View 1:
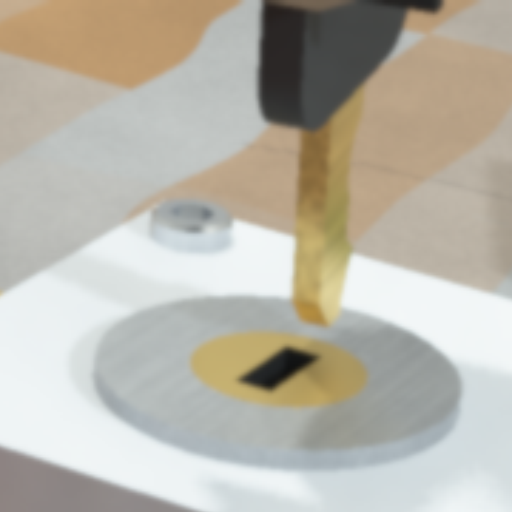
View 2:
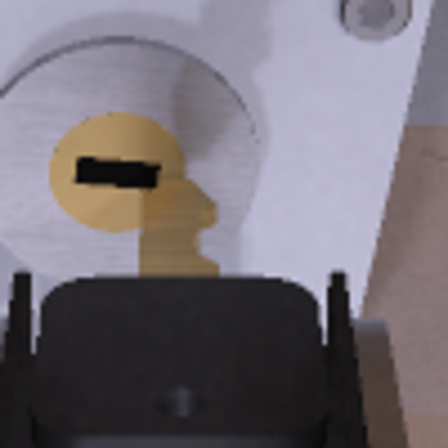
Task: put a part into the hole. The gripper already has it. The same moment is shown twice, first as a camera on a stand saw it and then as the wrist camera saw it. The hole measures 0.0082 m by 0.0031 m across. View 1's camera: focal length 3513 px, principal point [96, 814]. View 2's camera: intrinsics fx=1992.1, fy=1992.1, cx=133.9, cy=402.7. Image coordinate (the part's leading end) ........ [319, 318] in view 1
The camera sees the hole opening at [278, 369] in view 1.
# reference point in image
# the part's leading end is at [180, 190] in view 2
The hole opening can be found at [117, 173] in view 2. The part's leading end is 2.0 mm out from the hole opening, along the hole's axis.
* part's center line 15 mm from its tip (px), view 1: [331, 133]
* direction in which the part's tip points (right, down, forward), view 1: [-0.02, 0.83, 0.56]
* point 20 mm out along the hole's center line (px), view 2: [125, 287]
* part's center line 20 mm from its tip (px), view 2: [179, 300]
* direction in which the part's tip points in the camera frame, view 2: [0.02, -0.58, 0.82]
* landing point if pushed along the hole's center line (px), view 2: [179, 179]
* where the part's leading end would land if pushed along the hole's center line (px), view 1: [317, 343]

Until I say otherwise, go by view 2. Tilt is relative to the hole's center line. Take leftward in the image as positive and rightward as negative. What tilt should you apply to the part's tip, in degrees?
3°

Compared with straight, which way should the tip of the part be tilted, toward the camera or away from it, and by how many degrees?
Toward the camera, 2°

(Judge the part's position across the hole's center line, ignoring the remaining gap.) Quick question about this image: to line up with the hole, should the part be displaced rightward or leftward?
It should be displaced leftward.

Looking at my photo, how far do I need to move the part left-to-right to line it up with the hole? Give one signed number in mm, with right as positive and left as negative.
-5.9 mm

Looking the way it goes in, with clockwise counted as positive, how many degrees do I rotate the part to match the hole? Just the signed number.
+8

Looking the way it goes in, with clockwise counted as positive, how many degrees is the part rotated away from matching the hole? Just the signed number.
-8

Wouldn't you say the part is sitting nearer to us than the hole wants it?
No

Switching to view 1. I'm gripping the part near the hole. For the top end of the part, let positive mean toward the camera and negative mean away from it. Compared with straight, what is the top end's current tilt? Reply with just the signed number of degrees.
3

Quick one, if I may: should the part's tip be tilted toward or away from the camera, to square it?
Toward

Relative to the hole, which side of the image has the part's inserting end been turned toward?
Right

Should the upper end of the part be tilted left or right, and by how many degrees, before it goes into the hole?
Right, 3 degrees
